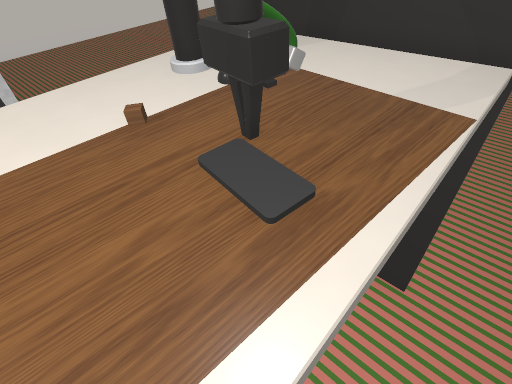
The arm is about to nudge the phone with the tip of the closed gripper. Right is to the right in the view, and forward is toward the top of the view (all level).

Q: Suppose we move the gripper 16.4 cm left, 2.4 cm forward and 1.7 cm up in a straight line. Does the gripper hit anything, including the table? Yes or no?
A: No
